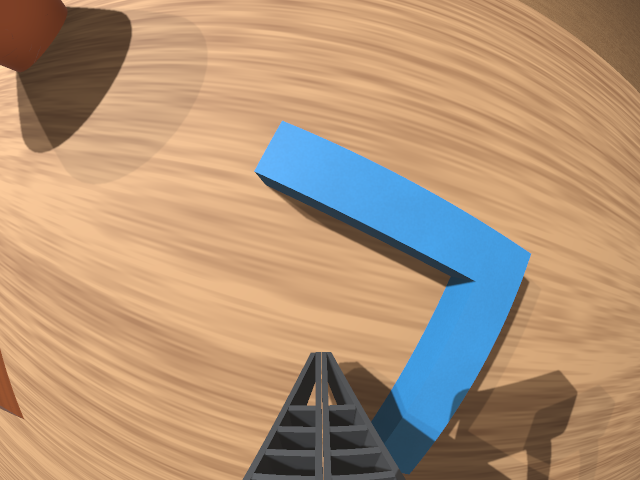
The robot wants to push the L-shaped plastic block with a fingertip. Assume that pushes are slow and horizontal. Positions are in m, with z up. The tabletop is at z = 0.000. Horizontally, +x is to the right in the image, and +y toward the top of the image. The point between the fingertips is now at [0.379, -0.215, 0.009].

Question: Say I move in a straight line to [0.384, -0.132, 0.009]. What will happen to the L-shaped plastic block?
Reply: It slides, and turns clockwise by about 25° (seen from above).
